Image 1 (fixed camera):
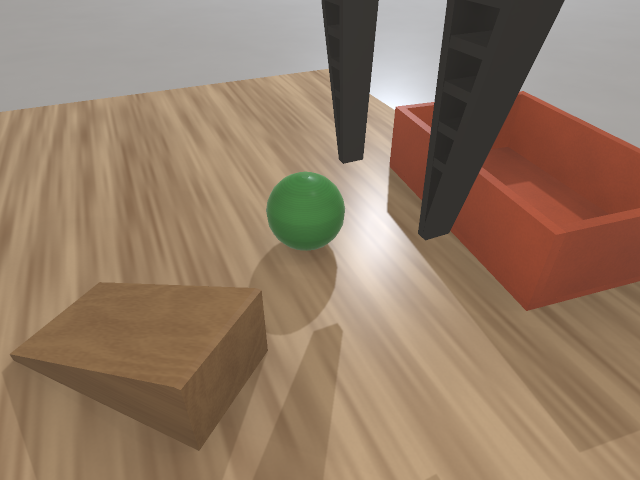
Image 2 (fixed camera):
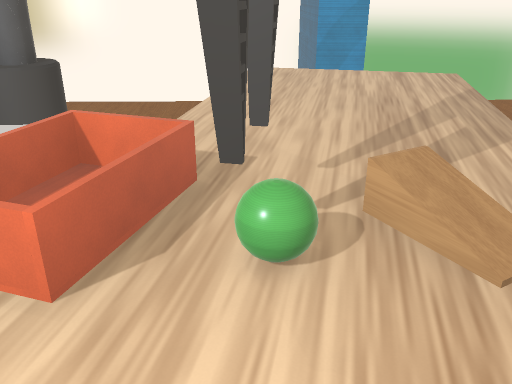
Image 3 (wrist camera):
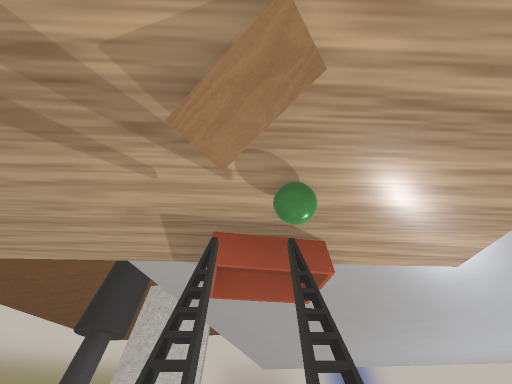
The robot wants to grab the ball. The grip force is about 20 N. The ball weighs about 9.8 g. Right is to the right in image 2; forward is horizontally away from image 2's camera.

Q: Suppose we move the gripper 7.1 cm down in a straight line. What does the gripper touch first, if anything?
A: The ball
